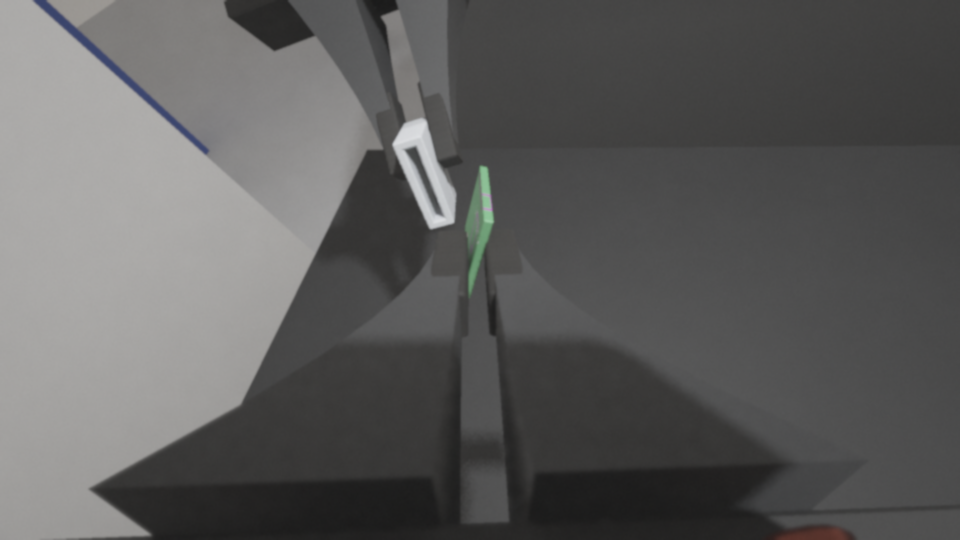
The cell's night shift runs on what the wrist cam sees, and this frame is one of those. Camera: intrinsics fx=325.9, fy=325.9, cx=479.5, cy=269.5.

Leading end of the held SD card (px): (474, 202)
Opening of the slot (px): (425, 187)
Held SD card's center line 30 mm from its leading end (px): (476, 258)
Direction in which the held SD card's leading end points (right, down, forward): [-0.03, -0.63, 0.78]
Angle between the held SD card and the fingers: 6°
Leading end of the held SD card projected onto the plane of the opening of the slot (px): (474, 195)
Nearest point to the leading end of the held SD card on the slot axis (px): (424, 194)
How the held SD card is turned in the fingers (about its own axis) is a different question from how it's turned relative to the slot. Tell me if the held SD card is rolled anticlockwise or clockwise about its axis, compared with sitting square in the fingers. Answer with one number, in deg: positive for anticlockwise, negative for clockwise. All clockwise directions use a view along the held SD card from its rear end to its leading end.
-15
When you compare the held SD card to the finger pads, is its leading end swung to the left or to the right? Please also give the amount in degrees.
0°
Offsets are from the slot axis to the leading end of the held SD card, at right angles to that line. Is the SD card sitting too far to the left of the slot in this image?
No
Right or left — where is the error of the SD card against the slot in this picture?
Right
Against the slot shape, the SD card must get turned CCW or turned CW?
CCW
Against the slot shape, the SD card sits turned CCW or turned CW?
CW
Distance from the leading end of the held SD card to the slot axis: 16.1 mm
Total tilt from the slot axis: 0°
